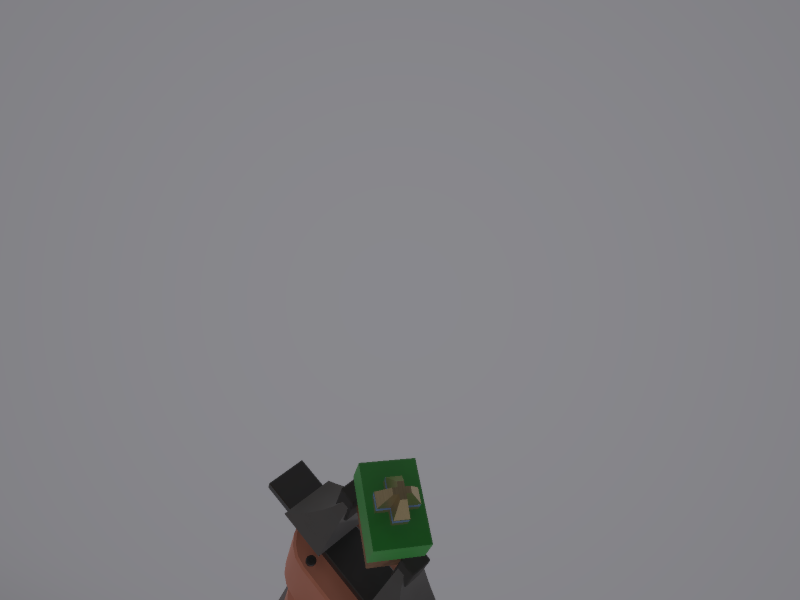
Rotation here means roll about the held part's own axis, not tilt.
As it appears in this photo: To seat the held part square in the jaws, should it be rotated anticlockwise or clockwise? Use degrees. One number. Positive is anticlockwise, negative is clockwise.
31.8

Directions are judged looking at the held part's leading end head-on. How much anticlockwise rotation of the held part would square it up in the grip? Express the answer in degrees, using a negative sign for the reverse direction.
31.8

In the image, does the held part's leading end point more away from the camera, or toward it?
Toward

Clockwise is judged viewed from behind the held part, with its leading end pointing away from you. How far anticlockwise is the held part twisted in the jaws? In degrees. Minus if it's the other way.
31.8

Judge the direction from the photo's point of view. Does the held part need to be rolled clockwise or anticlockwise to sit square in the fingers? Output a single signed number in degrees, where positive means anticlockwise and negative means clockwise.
31.8
